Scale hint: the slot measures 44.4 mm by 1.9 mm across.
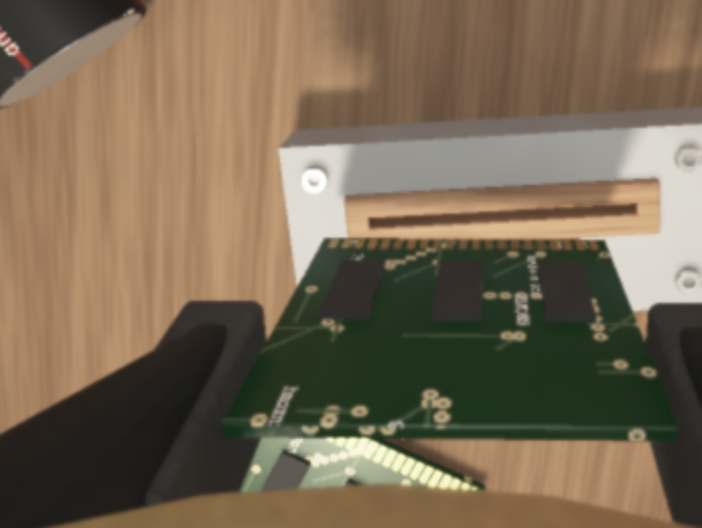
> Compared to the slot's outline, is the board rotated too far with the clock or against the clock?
with
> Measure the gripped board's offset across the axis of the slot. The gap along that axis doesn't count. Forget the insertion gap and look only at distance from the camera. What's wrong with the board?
Too far from the camera.
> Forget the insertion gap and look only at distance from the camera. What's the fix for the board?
Move it toward the camera.
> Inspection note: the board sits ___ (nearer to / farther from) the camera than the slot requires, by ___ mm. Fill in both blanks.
Farther from, 1.8 mm
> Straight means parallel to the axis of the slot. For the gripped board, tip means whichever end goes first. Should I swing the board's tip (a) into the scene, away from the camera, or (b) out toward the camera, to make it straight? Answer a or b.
b
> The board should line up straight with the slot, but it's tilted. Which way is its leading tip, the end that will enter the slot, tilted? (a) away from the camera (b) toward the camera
a
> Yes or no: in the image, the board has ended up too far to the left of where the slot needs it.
Yes
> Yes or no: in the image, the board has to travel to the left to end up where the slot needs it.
No
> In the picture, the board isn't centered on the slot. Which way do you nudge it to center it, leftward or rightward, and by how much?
Rightward, 6.1 mm
